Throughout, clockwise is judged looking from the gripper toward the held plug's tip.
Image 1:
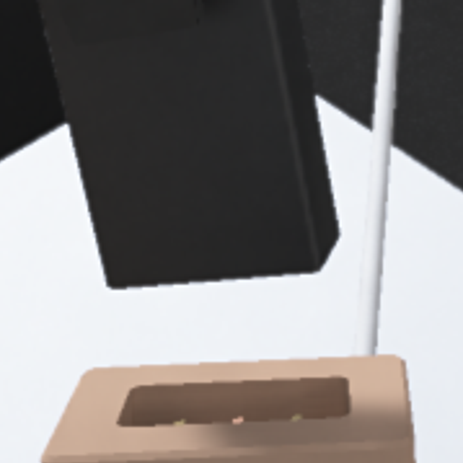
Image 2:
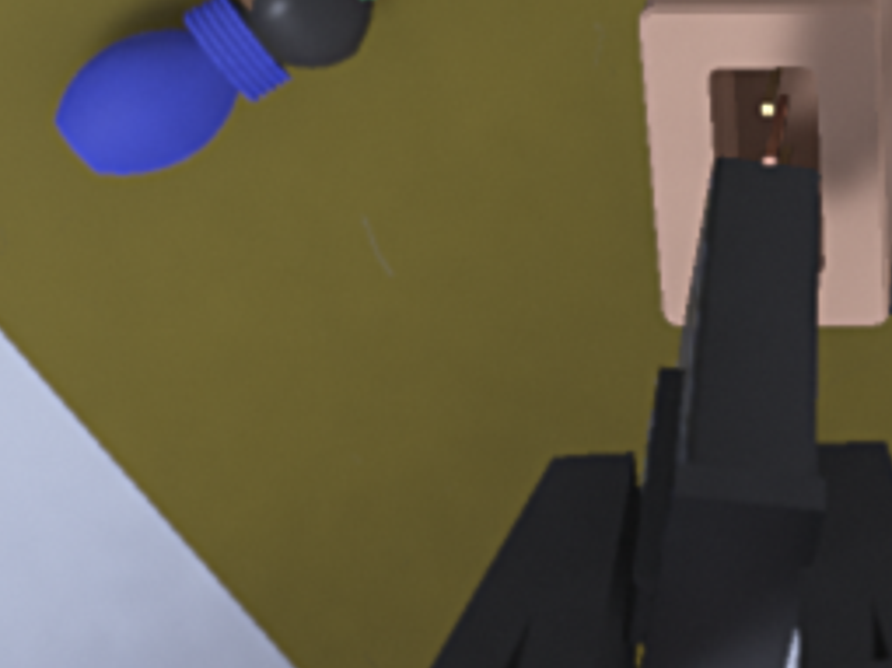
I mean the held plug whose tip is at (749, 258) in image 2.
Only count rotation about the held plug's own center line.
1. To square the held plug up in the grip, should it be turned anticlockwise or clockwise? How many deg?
Anticlockwise, 12.4°
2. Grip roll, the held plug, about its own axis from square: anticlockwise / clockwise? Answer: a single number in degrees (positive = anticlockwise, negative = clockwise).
-12.4
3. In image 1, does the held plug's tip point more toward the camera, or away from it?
Away
